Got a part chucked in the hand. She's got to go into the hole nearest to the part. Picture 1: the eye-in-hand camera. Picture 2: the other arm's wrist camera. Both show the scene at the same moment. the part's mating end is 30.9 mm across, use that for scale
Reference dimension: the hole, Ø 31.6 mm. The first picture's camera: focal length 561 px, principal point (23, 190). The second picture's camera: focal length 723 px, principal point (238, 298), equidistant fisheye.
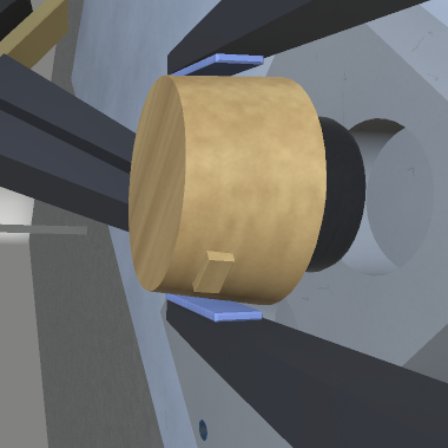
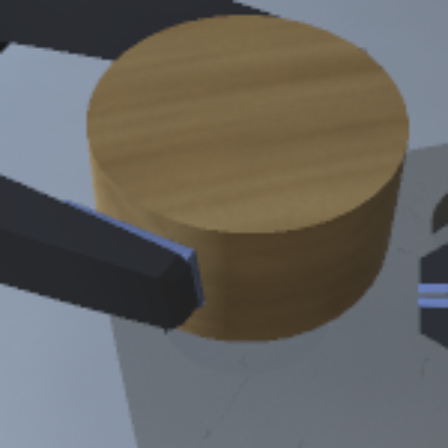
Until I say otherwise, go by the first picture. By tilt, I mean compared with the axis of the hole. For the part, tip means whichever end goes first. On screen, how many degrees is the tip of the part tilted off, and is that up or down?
1.9°, down

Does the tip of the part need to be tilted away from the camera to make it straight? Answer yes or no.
yes

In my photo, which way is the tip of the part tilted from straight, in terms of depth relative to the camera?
Toward the camera
